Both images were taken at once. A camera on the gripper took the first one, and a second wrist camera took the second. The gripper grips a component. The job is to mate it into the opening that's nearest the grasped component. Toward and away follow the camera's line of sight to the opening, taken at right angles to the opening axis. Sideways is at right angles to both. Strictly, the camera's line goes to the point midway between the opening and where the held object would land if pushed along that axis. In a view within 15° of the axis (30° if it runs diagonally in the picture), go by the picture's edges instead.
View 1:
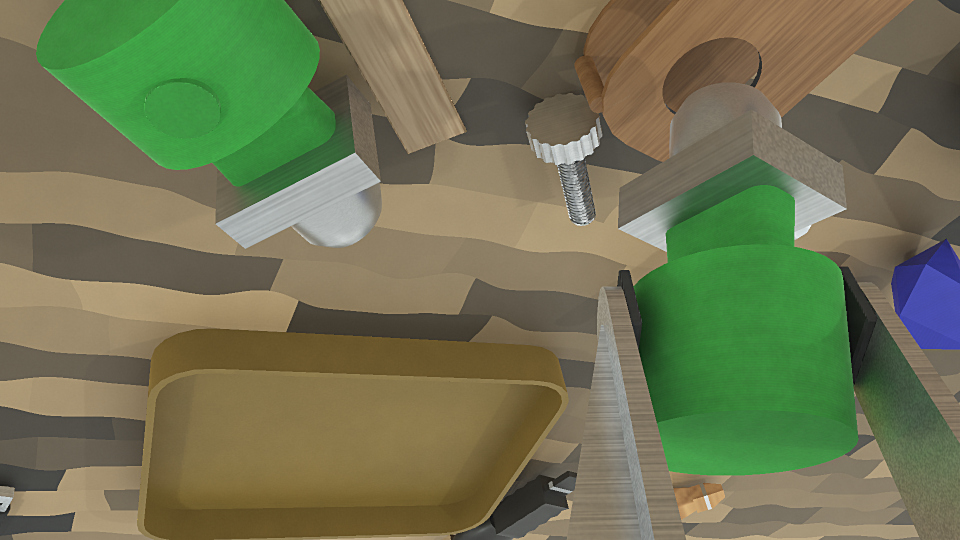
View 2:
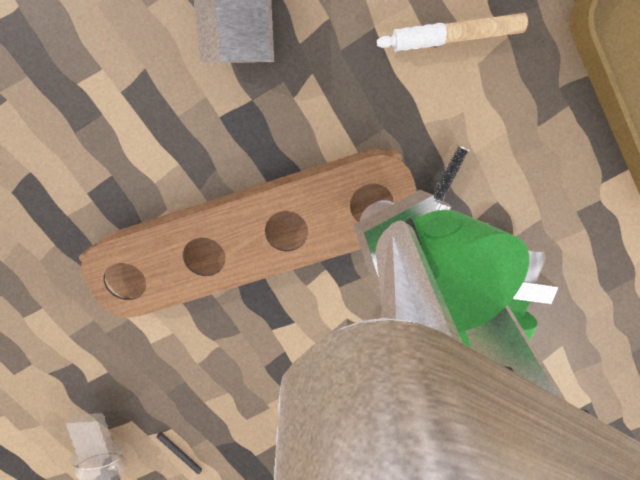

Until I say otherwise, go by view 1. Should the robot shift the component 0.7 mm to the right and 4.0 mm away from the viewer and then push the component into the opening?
Not yet. Swing the component's tail end 19.7° to the right and 2.2° toward the viewer, pivoting on its tip. Then make that move, and slide it straight in.
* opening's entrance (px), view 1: (712, 80)
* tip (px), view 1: (724, 110)
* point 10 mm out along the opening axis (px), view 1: (726, 107)
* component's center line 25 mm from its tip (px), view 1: (726, 203)
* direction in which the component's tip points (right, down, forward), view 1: [0.10, -0.88, 0.46]
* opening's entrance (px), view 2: (371, 205)
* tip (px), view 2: (376, 220)
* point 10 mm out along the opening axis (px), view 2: (374, 210)
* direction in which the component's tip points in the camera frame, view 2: [-0.37, -0.34, 0.87]
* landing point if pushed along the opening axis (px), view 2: (372, 211)
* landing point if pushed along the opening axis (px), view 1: (703, 71)
